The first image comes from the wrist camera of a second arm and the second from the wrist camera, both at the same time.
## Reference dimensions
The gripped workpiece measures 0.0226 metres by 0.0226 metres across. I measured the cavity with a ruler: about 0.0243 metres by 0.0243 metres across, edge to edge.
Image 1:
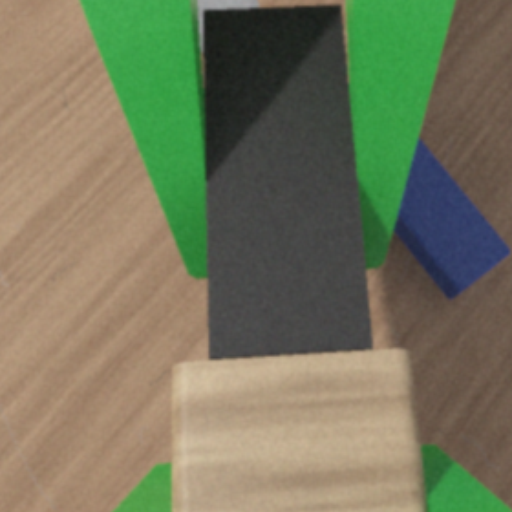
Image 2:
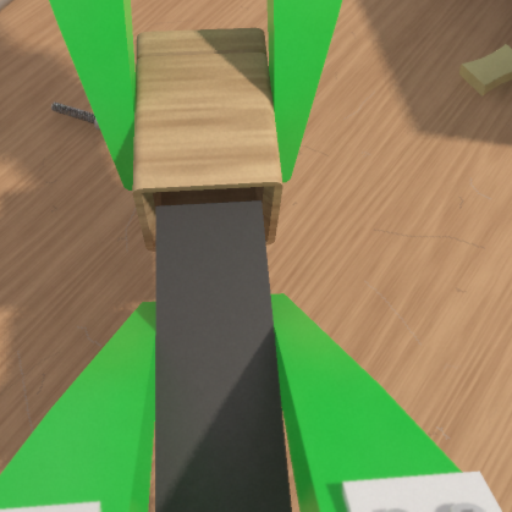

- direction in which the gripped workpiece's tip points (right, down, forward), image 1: [0.08, 0.90, -0.43]
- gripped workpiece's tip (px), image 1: (292, 377)
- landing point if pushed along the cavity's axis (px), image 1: (293, 388)
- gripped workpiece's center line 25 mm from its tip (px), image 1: (284, 224)
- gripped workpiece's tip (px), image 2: (210, 226)
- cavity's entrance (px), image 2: (209, 219)
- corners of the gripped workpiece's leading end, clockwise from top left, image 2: (155, 205), (261, 200), (257, 244), (164, 249)
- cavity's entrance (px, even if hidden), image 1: (293, 388)
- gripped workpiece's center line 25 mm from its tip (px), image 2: (215, 334)
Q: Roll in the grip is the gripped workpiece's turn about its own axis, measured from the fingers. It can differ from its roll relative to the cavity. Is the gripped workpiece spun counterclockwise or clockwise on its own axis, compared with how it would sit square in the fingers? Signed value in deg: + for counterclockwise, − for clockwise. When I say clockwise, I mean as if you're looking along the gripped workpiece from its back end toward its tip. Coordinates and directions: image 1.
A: 0
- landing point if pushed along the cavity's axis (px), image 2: (209, 219)
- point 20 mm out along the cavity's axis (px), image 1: (286, 263)
